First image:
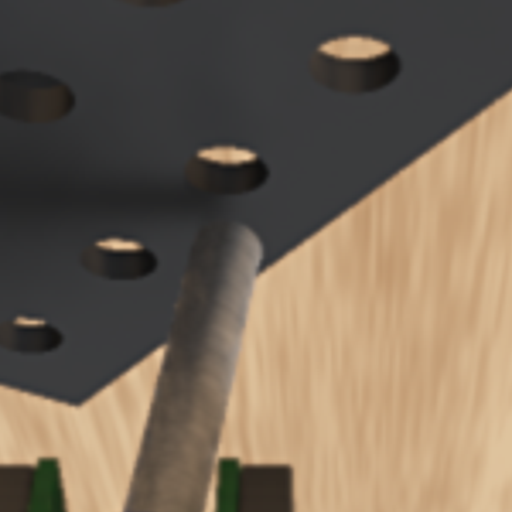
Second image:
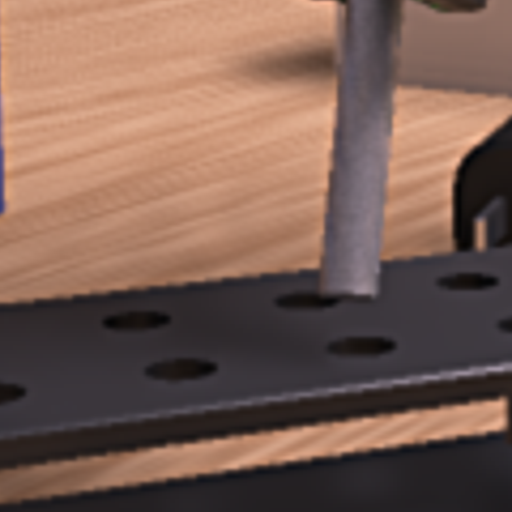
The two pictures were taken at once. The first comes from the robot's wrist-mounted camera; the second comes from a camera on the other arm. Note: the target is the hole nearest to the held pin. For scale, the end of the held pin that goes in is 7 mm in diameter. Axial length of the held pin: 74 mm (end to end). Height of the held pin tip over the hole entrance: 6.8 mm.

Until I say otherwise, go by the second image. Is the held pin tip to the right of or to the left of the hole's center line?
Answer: left
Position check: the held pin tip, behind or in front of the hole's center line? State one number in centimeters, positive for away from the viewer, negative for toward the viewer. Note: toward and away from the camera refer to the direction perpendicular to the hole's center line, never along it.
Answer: -0.3
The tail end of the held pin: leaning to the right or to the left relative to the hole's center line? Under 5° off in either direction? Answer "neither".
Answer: right
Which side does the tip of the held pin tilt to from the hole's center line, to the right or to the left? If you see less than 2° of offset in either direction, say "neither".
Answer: left
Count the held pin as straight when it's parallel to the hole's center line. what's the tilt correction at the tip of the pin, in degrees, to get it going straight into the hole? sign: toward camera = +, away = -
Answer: -20°
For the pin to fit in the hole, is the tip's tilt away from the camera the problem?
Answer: No
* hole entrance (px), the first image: x=226, y=172
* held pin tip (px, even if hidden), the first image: x=227, y=245
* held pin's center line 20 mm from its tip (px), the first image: x=195, y=380
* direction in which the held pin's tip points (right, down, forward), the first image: [0.11, -0.73, 0.67]
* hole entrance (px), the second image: x=361, y=346
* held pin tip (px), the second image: x=346, y=298
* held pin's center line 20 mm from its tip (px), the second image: x=362, y=133
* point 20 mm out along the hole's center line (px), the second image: x=358, y=185
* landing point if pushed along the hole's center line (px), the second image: x=347, y=353
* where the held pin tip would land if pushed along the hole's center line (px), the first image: x=229, y=188
